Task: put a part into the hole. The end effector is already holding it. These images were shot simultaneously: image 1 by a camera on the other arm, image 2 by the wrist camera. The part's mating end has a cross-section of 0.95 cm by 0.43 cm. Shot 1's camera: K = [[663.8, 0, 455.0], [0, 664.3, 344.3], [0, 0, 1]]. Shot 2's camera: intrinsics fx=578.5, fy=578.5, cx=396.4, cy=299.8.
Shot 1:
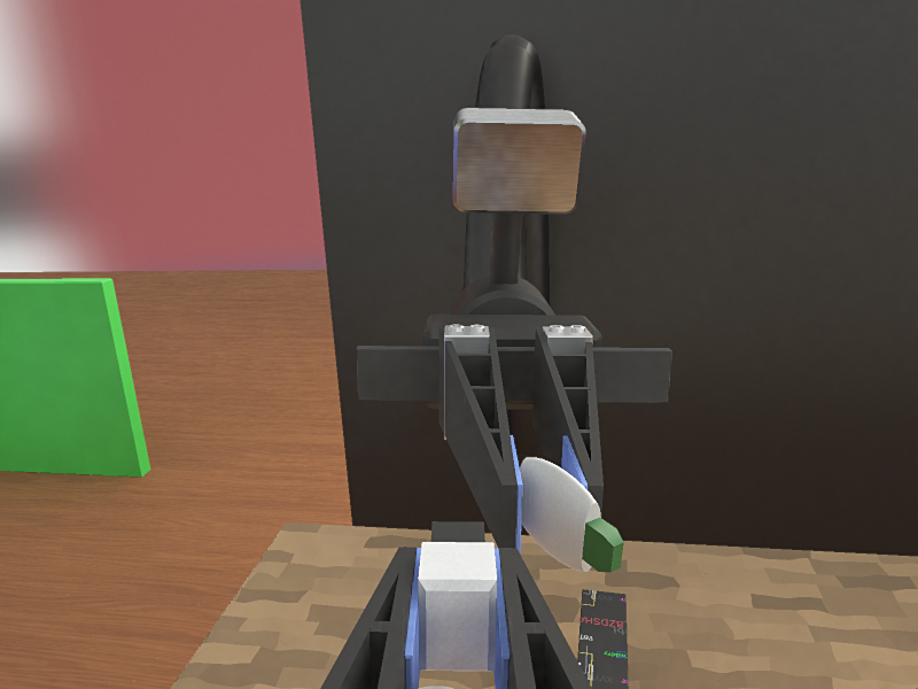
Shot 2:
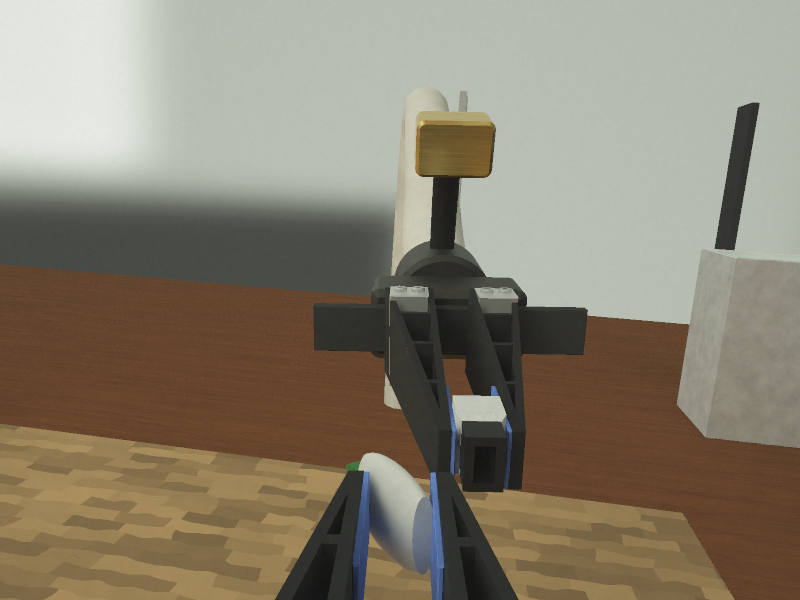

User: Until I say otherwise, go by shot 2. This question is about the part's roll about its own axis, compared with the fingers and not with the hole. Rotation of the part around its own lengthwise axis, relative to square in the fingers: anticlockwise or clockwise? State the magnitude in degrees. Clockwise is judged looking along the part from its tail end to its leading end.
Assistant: anticlockwise, 2°
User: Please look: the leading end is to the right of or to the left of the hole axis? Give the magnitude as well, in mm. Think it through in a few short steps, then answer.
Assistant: Leading end at [351, 474], hole at [484, 465]
Gap along the axis ≈ 2.8 mm
Pushed straight in, it lands at [352, 468]
Its miss has a component of 132.0 px to the left
Scale that way ≈ 3.83 px/mm
Offset = 132.0 / 3.83 = 34.5 mm
Answer: left, 34.5 mm
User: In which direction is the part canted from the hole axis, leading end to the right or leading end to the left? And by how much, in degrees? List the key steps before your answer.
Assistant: Leading end at [351, 474]
30 mm back along its center line: [417, 530]
If it were straight, that would be at [338, 554]
The difference has a component of 78.1 px to the right
At about 4.74 px/mm, that's 78.1 / 4.74 = 16.5 mm
Its tail end leans asin(16.5 / 30) = 33° that way, so its leading end points to the left
Answer: left, 33°
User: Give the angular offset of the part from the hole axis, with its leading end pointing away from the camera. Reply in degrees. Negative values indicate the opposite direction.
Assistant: 3
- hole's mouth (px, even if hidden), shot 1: [457, 555]
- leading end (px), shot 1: [617, 557]
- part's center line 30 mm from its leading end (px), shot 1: [529, 493]
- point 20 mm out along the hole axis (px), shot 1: [458, 509]
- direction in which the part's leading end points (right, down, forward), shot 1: [0.54, 0.28, -0.79]
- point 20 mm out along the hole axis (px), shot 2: [496, 511]
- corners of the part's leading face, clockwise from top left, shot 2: [346, 464], [356, 461], [357, 485], [346, 488]
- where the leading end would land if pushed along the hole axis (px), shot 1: [620, 564]
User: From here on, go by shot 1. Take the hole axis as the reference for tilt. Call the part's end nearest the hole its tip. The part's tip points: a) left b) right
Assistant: b
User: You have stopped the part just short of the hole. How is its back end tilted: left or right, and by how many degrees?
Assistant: Left, 31°
